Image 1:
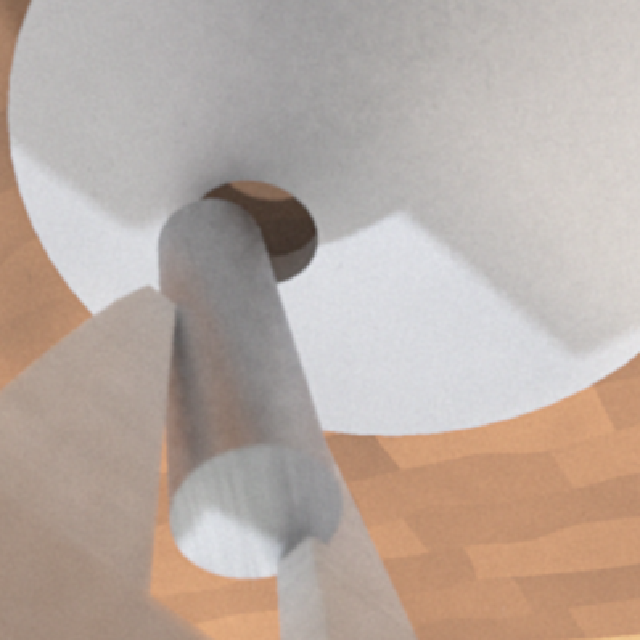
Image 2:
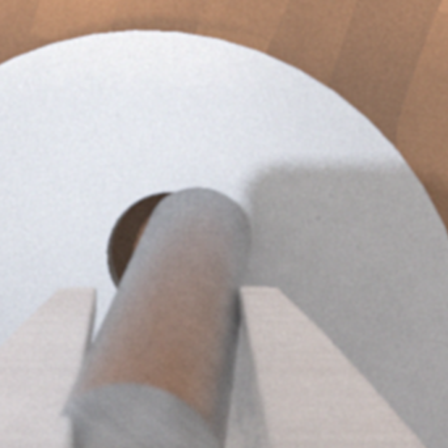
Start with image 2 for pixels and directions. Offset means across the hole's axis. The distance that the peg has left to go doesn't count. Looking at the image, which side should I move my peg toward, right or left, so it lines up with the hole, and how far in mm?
Left, 5.1 mm
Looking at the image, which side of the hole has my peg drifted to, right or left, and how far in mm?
Right, 5.1 mm
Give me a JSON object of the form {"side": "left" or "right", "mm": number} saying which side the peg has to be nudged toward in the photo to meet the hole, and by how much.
{"side": "left", "mm": 5.1}
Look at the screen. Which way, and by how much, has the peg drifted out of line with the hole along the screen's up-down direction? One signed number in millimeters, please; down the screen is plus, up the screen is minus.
-3.4 mm
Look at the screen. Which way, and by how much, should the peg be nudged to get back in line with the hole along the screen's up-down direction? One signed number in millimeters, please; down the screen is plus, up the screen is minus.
+3.4 mm
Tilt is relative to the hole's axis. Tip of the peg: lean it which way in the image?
Left
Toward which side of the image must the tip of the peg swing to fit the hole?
Left
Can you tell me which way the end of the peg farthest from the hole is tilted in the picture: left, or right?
Left
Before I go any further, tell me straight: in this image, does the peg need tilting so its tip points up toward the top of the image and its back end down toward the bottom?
No
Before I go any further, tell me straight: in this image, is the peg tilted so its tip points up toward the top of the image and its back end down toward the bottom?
Yes
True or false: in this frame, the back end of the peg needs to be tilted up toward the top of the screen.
True
